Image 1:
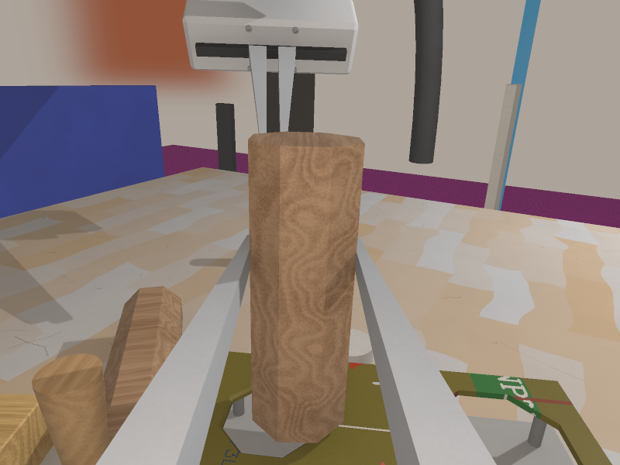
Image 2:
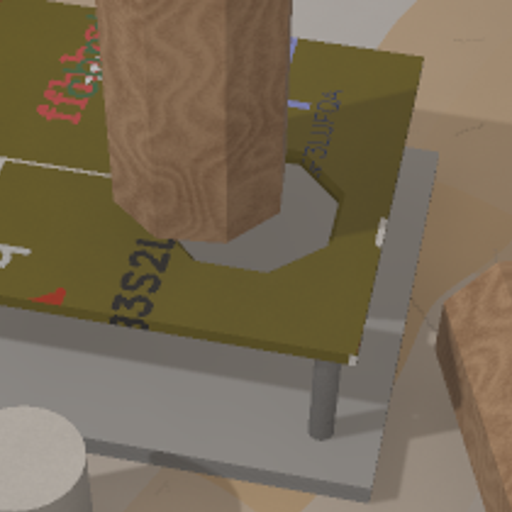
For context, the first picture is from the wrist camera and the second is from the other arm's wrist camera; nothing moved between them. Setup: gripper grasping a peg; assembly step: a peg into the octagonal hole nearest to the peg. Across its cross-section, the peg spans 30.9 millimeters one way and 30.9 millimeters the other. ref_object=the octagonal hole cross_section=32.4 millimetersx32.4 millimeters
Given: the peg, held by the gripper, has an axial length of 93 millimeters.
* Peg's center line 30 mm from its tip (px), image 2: (197, 42)
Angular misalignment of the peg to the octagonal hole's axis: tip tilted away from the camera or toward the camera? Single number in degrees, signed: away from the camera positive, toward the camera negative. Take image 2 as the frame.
1
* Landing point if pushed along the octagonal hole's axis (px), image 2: (200, 199)
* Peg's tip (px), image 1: (298, 407)
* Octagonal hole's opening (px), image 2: (249, 204)
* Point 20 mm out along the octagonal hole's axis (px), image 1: (271, 369)
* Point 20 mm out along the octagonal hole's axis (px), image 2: (252, 115)
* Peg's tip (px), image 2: (200, 182)
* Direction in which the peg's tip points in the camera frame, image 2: [-0.02, 0.54, 0.84]
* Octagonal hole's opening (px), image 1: (271, 415)
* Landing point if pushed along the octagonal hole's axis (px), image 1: (298, 415)
